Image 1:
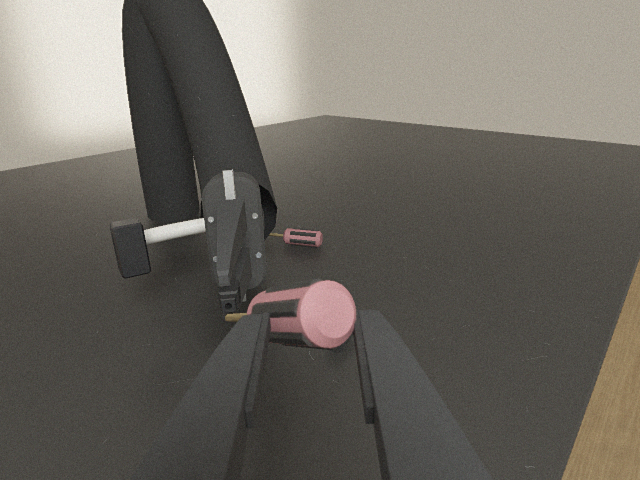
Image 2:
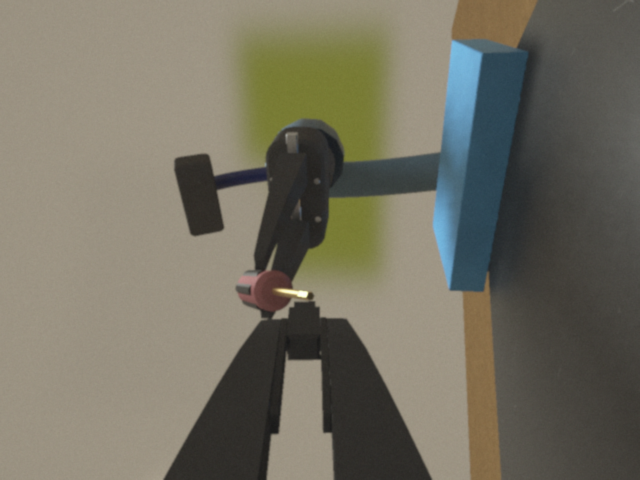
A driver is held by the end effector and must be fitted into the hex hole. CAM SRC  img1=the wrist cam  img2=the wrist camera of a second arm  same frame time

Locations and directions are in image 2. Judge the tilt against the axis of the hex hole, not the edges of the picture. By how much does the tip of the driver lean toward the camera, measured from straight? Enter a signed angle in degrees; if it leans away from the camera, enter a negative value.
28°
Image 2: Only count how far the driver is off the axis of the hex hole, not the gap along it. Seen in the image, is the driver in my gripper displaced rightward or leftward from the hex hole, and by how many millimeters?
Rightward, 1.9 mm
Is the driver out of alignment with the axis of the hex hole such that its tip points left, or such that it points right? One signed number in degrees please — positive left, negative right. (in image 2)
-21
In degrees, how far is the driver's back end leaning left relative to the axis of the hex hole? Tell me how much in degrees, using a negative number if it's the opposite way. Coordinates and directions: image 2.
21
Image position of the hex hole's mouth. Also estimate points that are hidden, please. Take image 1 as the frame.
(228, 306)
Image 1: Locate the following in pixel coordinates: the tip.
(228, 317)
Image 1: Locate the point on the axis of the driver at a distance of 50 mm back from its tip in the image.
(269, 316)
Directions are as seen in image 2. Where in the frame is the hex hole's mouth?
(305, 309)
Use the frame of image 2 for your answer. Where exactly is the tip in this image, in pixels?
(310, 296)
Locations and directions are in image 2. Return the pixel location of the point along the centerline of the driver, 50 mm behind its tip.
(274, 291)
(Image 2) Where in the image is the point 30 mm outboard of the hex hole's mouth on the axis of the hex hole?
(306, 272)
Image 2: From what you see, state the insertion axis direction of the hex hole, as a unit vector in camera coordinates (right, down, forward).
[0.01, 0.39, -0.92]
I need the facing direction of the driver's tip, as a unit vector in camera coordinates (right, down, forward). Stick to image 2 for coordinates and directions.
[0.38, -0.07, -0.92]
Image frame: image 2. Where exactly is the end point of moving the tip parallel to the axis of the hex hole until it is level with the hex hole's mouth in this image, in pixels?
(310, 309)
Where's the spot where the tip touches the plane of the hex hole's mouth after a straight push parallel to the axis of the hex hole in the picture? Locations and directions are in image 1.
(229, 309)
